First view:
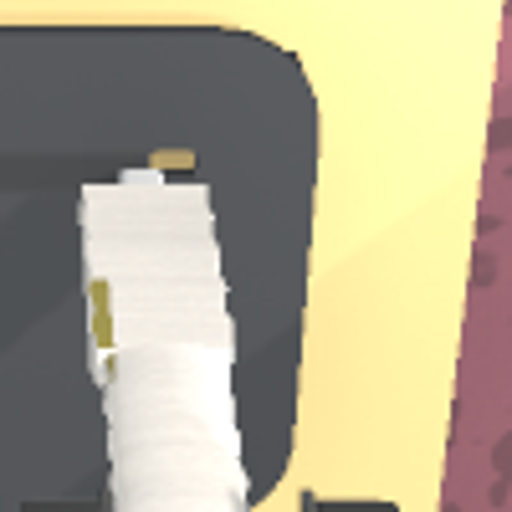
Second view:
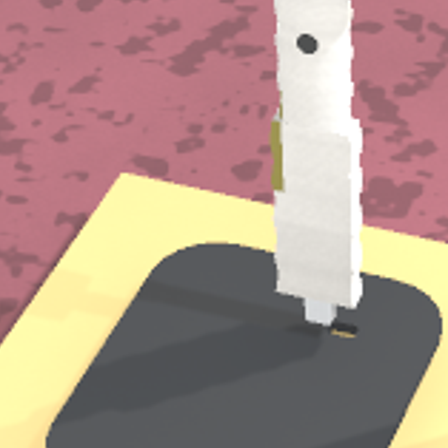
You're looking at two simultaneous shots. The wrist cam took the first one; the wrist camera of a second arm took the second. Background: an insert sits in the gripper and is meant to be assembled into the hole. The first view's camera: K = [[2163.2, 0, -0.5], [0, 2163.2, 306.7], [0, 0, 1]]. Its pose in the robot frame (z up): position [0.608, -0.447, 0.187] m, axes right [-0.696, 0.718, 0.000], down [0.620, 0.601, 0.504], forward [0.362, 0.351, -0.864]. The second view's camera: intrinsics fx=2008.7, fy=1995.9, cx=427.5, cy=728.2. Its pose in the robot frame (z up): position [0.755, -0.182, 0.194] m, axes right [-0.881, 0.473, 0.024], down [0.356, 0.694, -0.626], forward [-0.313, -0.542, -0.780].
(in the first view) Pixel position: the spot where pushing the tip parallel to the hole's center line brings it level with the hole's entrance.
[139, 172]

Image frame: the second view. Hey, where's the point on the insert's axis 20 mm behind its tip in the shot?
[317, 196]

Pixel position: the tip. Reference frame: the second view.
[319, 317]

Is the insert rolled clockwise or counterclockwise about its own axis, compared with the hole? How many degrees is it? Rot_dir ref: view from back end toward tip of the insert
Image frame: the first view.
Unclear from this view: somewhere between 20° clockwise and 12° counterclockwise. A closer look or another angle would help.

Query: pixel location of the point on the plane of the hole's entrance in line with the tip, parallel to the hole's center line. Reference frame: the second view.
[320, 327]

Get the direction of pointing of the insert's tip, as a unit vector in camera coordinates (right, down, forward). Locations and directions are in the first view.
[0.00, -0.50, 0.86]

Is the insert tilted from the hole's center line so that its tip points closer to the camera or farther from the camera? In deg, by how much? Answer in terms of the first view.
0°

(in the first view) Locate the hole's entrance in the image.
[173, 164]

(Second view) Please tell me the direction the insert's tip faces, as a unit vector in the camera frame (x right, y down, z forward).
[-0.02, 0.63, 0.78]

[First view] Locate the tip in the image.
[140, 181]

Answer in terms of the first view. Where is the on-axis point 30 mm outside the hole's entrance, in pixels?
[200, 337]

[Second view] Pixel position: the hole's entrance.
[342, 329]

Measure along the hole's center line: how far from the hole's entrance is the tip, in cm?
0.18 cm

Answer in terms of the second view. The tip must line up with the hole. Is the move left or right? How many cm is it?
0.30 cm right

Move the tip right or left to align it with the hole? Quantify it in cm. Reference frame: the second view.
0.30 cm right
